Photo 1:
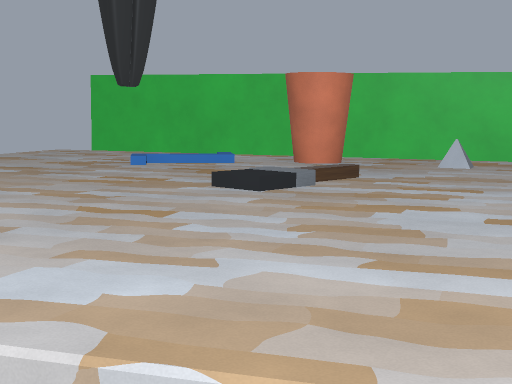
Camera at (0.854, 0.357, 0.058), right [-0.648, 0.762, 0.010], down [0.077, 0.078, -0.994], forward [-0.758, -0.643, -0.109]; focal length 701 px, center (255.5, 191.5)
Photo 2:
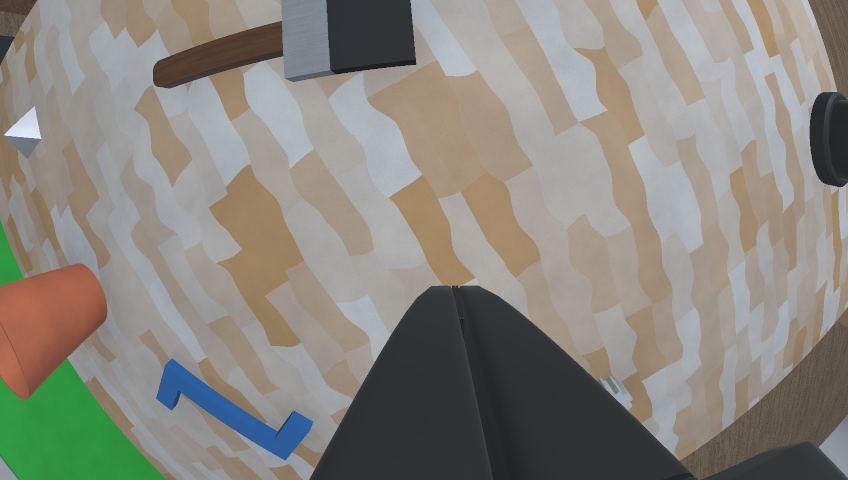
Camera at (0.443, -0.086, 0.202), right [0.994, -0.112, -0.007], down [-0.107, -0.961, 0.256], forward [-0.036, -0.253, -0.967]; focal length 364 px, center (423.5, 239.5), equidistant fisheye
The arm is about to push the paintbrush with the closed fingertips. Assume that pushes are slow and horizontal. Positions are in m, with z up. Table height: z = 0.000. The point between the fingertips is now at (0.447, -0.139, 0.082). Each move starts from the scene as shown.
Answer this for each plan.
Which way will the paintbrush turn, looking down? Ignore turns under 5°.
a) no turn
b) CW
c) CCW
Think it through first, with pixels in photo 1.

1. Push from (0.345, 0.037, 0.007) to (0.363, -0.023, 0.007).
Center of mass: (287, 176)
Path: (356, 176) to (287, 173)
Looking along the push, its line passes 0.017 m right of the center of mass.
Pushing on the right turns it counterclockwise.
Answer: c

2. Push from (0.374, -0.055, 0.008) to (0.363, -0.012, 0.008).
Center of mass: (287, 176)
Path: (252, 171) to (297, 173)
Looking along the push, its line passes 0.014 m left of the center of mass.
Pushing on the left turns it clockwise.
Answer: b

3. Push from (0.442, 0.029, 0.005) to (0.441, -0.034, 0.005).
Center of mass: (287, 176)
Path: (277, 185) to (218, 179)
Looking along the push, its line passes 0.063 m left of the center of mass.
Pushing on the left turns it clockwise.
Answer: b

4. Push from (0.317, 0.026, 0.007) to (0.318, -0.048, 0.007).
Center of mass: (287, 176)
Path: (363, 173) to (296, 169)
Looking along the push, its line passes 0.061 m right of the center of mass.
Pushing on the right turns it counterclockwise.
Answer: c

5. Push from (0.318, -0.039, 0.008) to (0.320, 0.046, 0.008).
Center of mass: (287, 176)
Path: (303, 168) to (380, 174)
Looking along the push, its line passes 0.059 m left of the center of mass.
Pushing on the left turns it clockwise.
Answer: b

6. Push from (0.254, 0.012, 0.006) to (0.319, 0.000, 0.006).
Center of mass: (287, 176)
Path: (385, 170) to (337, 173)
The line of the push goes through the center of mass.
That leaves almost no lever to turn it.
Answer: a

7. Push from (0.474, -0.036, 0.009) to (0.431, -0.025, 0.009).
Center of mass: (287, 176)
Path: (187, 178) to (235, 175)
The line of the push goes through the center of mass.
That leaves almost no lever to turn it.
Answer: a
